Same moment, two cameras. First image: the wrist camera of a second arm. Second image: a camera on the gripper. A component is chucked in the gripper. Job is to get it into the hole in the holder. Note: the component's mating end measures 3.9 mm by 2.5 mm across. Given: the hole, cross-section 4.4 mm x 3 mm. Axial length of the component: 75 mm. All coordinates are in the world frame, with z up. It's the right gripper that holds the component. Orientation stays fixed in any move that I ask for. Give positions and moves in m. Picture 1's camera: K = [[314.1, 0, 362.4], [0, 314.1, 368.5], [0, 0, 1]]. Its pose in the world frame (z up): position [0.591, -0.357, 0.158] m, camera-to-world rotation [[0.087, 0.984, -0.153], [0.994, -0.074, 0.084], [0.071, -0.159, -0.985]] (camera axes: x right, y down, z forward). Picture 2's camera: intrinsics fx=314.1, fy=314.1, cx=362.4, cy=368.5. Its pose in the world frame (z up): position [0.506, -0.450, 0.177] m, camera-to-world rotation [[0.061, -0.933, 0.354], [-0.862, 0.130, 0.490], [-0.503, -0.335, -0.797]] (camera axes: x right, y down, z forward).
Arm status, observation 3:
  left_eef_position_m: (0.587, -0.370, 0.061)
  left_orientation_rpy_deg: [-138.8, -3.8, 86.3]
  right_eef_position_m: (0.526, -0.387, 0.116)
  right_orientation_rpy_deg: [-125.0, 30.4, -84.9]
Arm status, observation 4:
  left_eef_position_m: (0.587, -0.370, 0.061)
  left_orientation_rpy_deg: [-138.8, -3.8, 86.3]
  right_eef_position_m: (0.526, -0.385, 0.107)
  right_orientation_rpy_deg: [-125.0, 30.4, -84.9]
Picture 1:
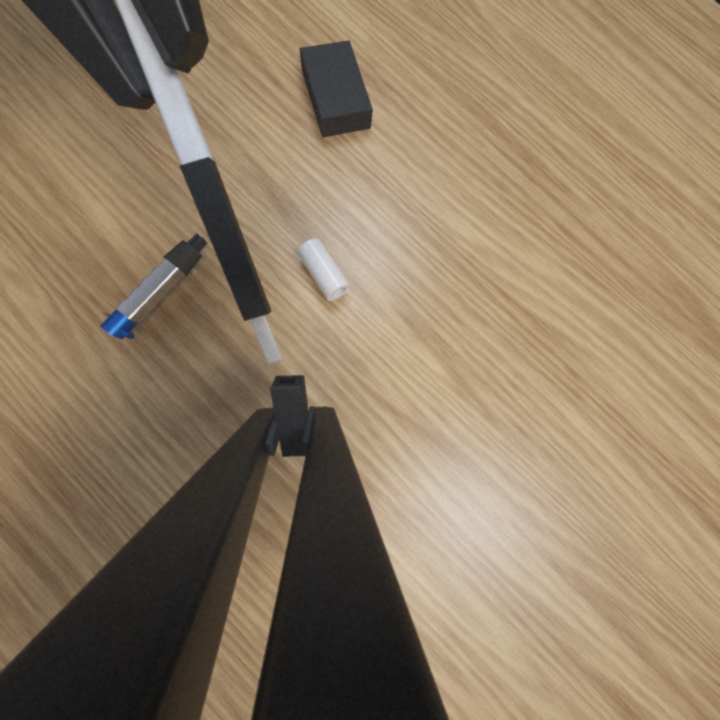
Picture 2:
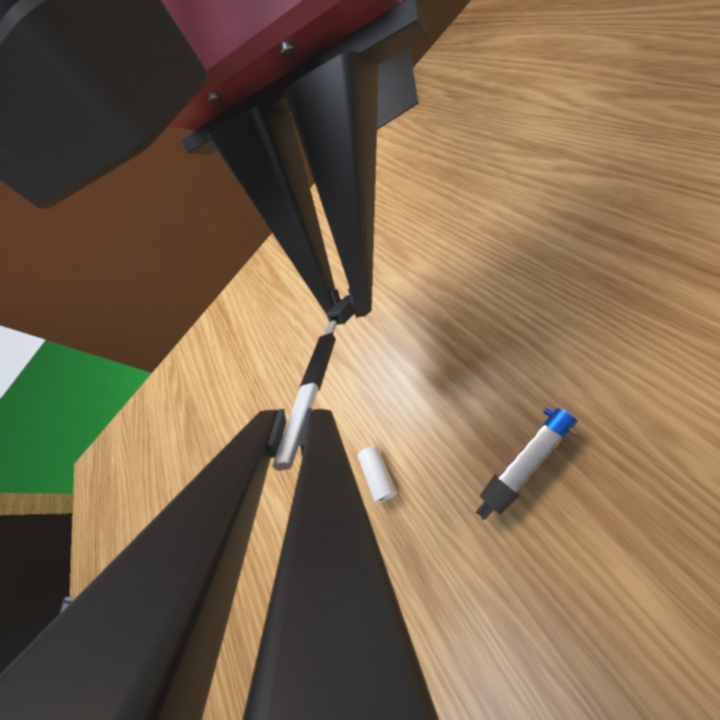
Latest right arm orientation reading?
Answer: [-125.0, 30.4, -84.9]

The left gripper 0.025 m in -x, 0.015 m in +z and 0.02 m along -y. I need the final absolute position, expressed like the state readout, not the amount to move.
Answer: (0.562, -0.390, 0.076)

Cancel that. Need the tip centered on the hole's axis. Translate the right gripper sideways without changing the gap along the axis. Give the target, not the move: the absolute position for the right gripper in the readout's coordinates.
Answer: (0.526, -0.383, 0.107)
